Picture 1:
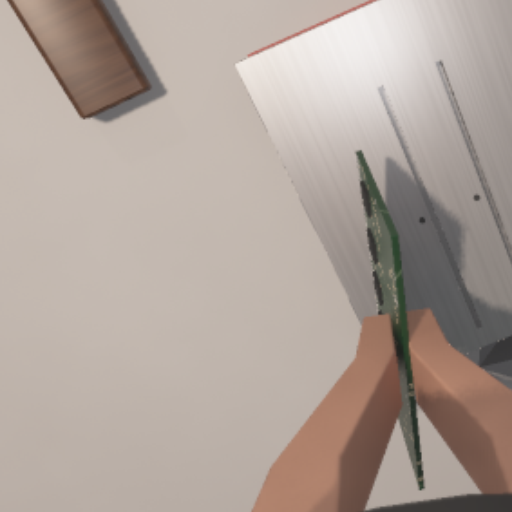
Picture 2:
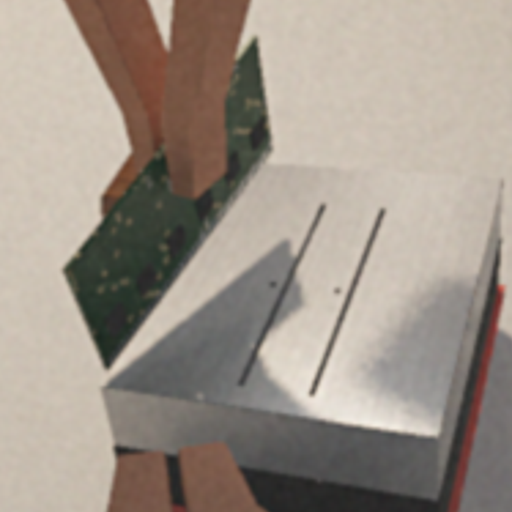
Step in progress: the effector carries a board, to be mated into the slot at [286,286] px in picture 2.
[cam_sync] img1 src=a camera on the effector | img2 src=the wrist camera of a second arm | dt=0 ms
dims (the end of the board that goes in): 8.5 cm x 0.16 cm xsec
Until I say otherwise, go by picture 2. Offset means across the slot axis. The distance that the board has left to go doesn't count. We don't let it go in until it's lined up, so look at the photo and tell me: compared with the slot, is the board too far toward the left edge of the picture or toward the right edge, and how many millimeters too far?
Toward the left edge, 24.4 mm
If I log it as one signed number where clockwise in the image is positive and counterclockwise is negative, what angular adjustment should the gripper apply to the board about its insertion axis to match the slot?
-15°
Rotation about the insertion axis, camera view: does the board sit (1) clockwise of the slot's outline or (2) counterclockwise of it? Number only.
1
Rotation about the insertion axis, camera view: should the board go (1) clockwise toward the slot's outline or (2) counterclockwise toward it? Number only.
2
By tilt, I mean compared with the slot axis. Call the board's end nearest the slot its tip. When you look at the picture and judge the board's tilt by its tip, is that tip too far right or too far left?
The tip is too far right.
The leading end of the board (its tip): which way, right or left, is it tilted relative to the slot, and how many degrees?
Right, 3°
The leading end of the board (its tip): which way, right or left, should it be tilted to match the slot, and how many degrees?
Left, 3°
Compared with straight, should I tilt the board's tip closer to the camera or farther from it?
Closer to the camera.
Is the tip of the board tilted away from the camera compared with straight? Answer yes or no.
yes
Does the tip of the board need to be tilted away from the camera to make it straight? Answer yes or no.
no
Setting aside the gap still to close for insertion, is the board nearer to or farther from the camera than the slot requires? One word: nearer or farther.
farther
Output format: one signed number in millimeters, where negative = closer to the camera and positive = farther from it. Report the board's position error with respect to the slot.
1.8
